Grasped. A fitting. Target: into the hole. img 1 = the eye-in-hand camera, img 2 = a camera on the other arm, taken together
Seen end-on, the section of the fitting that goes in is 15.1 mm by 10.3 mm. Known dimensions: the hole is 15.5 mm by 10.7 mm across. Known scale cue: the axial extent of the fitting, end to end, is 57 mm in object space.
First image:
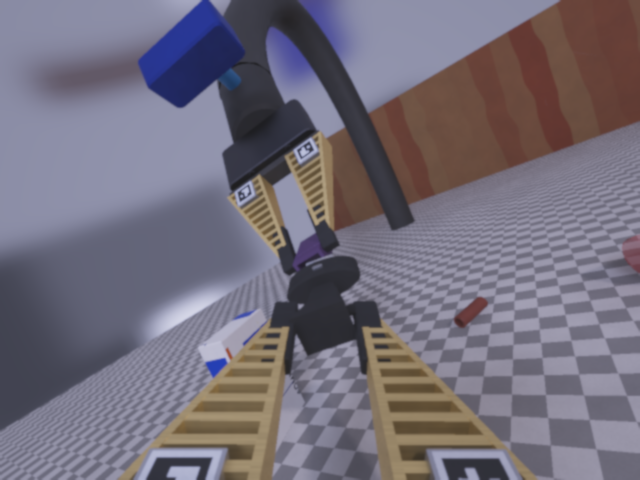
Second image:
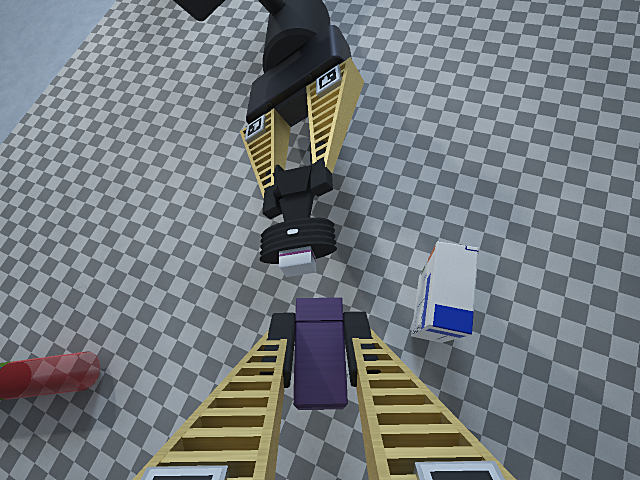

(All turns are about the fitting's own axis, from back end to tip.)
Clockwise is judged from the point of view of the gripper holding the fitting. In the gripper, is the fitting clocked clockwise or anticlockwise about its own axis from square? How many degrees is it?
Anticlockwise, 21 degrees

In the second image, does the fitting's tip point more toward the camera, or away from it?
Toward

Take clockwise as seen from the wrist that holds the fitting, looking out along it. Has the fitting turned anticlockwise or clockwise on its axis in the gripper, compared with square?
Anticlockwise

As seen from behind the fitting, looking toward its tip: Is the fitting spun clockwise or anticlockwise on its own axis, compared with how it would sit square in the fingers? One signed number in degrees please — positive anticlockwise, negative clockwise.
21
